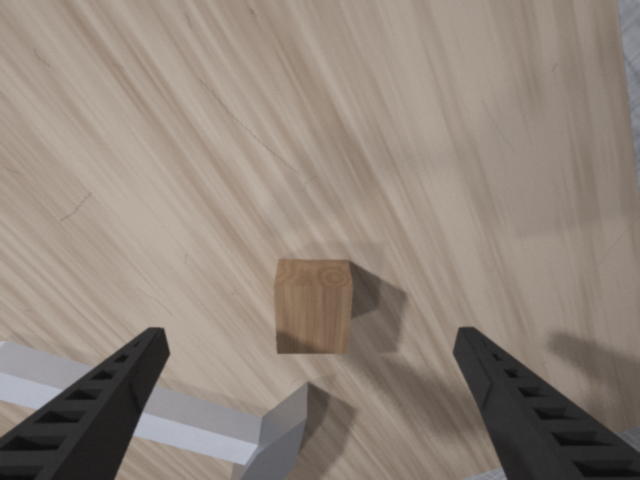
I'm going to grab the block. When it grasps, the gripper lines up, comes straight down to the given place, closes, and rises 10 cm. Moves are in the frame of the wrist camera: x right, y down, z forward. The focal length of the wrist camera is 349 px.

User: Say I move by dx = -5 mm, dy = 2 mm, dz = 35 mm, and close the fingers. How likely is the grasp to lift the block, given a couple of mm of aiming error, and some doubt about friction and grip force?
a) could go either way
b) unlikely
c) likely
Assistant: a

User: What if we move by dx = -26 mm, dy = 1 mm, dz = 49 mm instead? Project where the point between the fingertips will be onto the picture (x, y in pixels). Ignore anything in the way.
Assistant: (264, 314)

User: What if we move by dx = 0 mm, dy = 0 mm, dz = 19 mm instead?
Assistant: (313, 327)

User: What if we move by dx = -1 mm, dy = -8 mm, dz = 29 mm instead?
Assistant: (310, 304)

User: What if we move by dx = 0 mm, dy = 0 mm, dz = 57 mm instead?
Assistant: (314, 310)
